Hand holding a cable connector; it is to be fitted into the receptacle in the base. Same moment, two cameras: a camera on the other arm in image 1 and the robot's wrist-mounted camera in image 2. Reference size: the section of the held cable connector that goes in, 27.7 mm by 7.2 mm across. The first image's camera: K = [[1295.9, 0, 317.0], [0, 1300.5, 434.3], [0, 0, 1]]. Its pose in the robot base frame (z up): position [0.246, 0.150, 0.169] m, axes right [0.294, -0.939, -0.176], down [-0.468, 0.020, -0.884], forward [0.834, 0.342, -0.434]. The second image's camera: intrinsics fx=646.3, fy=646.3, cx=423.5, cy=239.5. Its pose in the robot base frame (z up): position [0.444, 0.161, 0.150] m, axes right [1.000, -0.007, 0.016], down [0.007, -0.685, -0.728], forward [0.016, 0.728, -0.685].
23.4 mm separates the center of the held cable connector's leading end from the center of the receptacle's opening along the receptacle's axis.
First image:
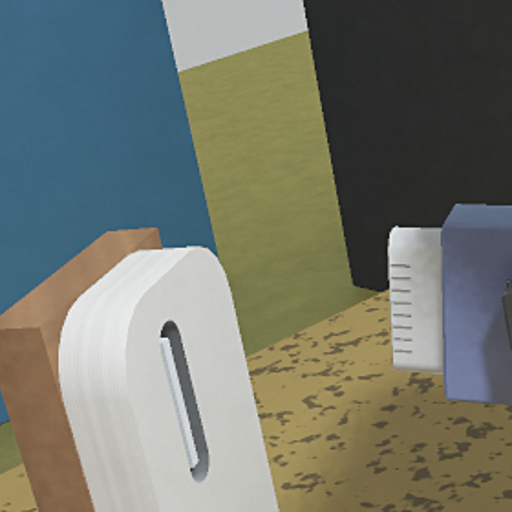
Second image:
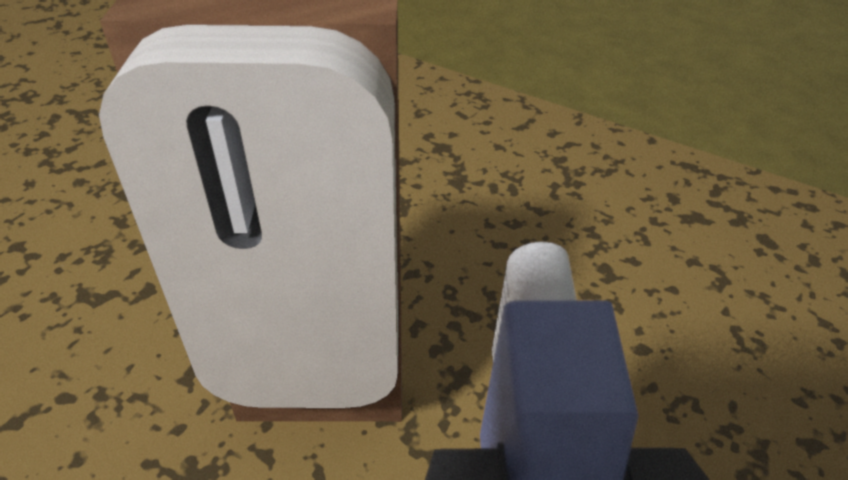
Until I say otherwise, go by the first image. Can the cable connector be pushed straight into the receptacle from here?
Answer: Not yet. Swing the cable connector's tail end 6 degrees up in the image and 3 degrees closer to the camera, pivoting on its leading end. Shift the cable connector 15.8 mm down in the image and 41.1 mm closer to the camera. Then push it straight in.
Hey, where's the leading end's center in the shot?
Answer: (394, 300)
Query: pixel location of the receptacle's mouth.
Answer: (185, 403)
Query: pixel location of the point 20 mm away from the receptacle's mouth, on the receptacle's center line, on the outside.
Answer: (302, 399)
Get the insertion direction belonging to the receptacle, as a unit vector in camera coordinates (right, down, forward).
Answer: [-0.94, 0.02, 0.34]
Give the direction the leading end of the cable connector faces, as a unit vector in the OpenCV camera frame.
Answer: [-0.95, -0.09, 0.29]
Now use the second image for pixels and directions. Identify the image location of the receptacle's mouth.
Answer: (227, 184)
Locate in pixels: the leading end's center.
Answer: (526, 307)
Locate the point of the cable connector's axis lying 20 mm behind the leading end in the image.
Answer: (545, 456)
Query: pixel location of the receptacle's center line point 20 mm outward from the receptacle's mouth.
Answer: (194, 277)
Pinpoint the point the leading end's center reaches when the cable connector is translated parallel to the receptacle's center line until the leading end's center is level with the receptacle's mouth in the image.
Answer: (508, 195)
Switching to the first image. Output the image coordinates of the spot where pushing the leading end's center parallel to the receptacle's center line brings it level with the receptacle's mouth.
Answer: (275, 307)
